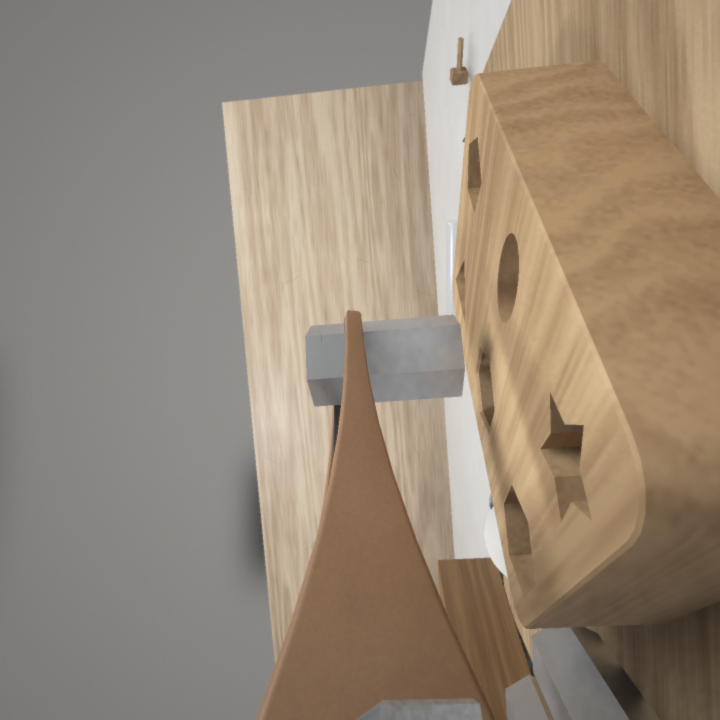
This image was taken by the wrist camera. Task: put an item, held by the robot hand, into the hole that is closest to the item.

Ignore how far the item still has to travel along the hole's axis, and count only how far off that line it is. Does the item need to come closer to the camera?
No.

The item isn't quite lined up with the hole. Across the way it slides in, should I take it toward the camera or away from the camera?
away

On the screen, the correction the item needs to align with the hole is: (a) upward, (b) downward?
(b) downward

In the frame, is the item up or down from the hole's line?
It's up from the line in the frame.
